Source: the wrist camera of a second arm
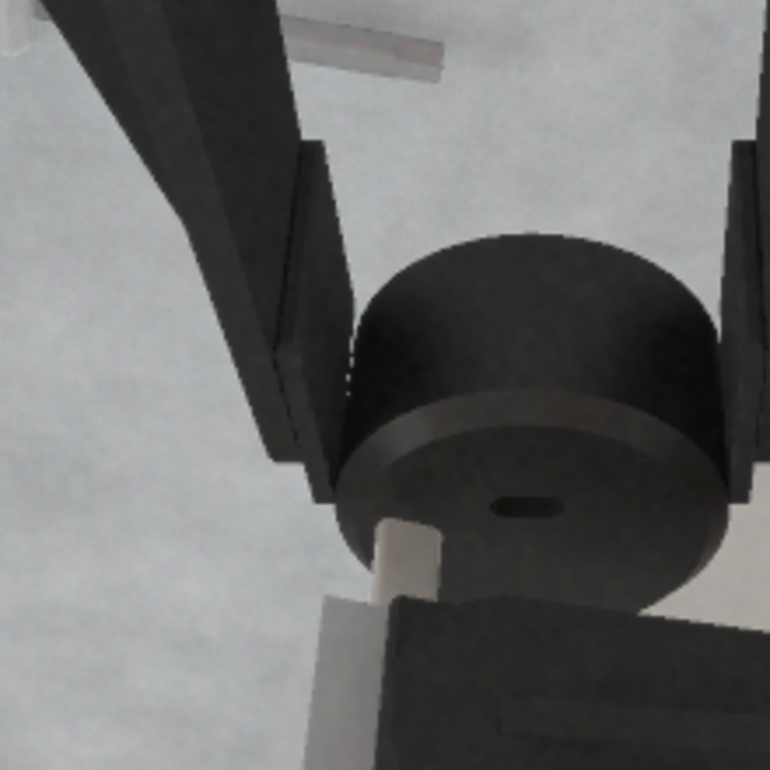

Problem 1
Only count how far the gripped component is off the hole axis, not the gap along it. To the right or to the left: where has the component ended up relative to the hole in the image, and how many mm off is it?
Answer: To the left, 10 mm
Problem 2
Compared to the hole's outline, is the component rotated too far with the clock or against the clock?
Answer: with
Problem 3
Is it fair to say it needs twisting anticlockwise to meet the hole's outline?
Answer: Yes
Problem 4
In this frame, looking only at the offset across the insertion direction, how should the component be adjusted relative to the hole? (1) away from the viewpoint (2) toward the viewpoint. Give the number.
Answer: 2
